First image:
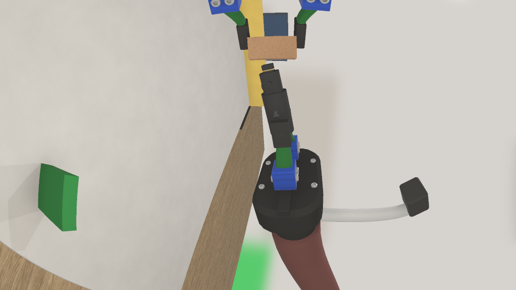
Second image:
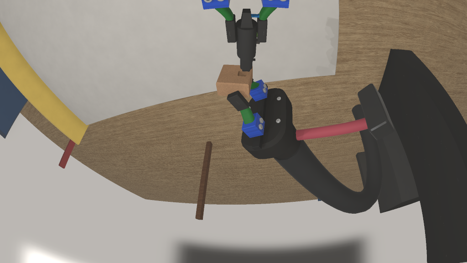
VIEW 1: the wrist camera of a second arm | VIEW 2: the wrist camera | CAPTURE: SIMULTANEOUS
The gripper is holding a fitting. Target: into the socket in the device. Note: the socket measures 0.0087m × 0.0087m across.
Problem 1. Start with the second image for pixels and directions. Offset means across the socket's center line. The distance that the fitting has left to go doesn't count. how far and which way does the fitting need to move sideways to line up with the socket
4 mm left
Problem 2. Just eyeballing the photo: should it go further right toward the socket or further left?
It should go further left.
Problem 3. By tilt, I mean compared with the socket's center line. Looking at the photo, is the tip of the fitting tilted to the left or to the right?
To the left.
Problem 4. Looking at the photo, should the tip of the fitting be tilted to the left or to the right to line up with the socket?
To the right.
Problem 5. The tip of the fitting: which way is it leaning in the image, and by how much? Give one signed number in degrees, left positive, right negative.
2°
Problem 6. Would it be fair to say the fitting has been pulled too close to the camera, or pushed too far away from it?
pushed
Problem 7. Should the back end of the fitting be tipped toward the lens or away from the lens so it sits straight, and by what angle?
Away from the lens, 12°
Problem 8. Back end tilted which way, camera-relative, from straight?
Toward the camera.
